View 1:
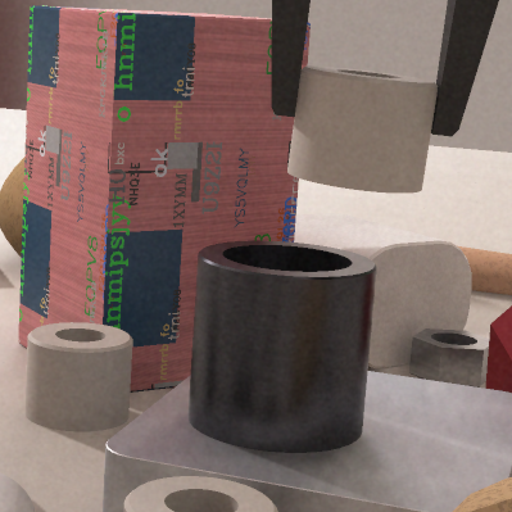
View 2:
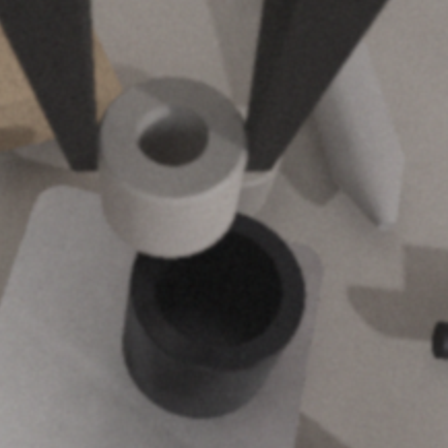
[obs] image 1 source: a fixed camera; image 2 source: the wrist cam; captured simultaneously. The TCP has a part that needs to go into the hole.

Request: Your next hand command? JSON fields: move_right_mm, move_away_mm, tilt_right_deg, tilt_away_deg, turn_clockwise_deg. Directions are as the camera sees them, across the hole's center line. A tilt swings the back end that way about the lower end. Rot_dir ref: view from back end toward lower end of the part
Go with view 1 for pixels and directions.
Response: {"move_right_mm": -11.1, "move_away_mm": 9.3, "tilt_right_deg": -3, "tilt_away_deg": 0, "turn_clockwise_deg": 0}
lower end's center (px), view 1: (354, 180)
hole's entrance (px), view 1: (287, 257)
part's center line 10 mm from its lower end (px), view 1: (362, 124)
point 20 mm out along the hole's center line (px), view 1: (294, 152)
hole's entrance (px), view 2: (218, 285)
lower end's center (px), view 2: (168, 195)
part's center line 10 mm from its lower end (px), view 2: (170, 165)
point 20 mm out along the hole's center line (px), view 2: (235, 238)
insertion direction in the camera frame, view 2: [-0.06, 0.44, 0.89]
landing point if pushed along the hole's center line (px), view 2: (160, 238)
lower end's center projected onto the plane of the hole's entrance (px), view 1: (346, 272)
